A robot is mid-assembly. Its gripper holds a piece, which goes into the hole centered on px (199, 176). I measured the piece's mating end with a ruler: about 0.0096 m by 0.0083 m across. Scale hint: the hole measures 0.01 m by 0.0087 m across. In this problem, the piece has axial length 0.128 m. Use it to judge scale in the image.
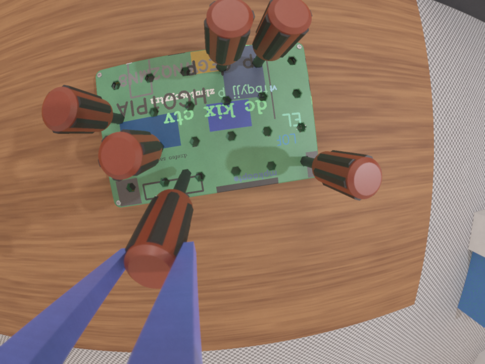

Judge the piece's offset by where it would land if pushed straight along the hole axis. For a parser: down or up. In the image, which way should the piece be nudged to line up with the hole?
down

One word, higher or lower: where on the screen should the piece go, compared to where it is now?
lower

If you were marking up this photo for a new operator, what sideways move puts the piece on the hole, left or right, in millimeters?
Right, 11 mm

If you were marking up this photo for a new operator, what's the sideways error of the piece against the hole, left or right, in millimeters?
Left, 11 mm

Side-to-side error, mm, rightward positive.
-11 mm

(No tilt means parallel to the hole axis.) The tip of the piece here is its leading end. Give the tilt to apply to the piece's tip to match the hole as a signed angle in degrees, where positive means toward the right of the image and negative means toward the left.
-3°

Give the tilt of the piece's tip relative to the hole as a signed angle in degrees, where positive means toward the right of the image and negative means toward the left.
+3°

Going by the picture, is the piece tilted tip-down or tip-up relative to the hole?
tip-up

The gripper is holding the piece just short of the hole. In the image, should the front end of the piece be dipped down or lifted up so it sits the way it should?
down

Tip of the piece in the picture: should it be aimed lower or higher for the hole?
lower
